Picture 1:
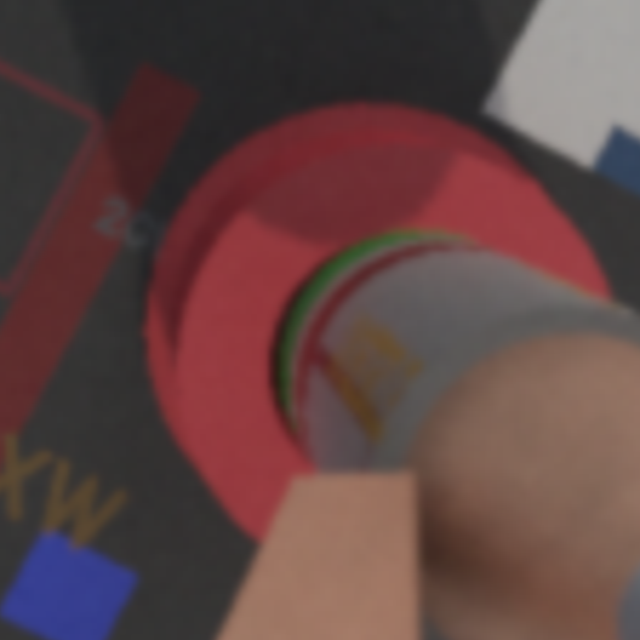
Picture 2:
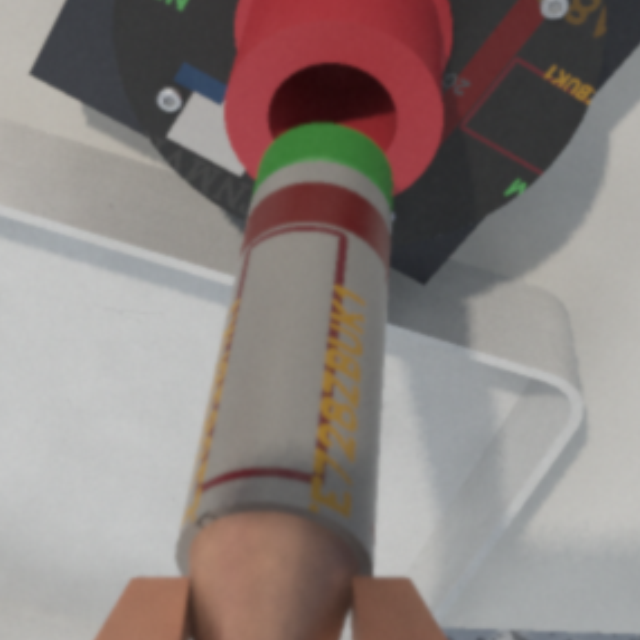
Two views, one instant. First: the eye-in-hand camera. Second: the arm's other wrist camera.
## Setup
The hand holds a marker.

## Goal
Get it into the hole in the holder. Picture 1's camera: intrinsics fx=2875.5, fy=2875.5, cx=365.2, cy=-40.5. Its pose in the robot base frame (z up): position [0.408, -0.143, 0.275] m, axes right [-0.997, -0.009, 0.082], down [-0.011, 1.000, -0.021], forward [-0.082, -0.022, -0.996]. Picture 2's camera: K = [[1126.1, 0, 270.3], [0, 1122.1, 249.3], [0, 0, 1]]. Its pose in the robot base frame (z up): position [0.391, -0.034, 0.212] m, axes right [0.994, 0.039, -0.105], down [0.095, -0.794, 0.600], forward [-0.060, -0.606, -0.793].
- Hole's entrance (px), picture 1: (400, 366)
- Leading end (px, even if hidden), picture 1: (418, 367)
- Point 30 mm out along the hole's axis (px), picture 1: (446, 425)
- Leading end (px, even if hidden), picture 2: (325, 177)
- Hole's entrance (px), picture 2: (332, 120)
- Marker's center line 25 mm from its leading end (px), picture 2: (310, 293)
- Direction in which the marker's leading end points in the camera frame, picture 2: [0.11, -0.61, 0.78]
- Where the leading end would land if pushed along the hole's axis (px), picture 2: (331, 129)
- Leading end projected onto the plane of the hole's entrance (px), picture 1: (400, 345)
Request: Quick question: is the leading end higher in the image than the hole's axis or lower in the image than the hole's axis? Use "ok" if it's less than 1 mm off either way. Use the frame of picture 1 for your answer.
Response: Higher
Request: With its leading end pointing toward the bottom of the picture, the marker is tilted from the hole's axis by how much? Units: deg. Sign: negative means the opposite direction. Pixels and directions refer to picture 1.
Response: +1
